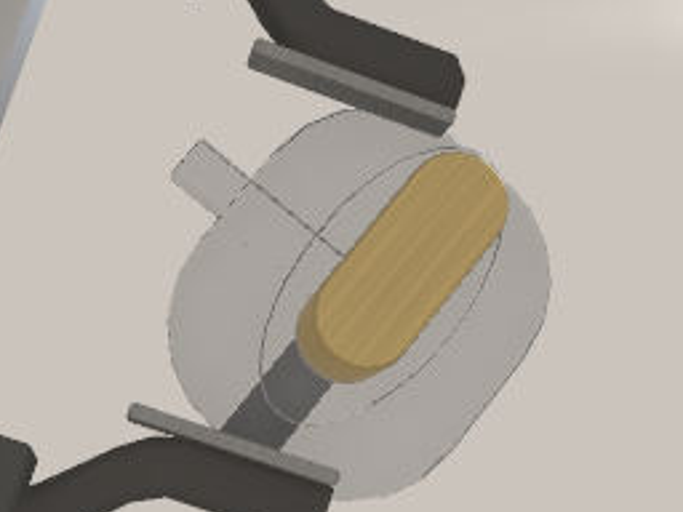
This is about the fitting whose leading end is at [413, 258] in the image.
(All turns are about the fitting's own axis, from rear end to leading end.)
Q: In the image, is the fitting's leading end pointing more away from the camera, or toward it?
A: Toward
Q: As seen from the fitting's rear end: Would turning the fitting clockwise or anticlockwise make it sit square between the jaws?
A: Clockwise
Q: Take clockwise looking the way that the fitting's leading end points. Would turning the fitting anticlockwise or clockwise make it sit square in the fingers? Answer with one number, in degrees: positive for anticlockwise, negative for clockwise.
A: -21
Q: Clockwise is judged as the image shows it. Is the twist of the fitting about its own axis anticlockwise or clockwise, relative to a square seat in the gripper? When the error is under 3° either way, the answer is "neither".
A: Clockwise
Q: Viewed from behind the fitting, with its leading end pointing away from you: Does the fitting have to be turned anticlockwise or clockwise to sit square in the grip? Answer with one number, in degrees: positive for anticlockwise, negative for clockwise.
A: -21
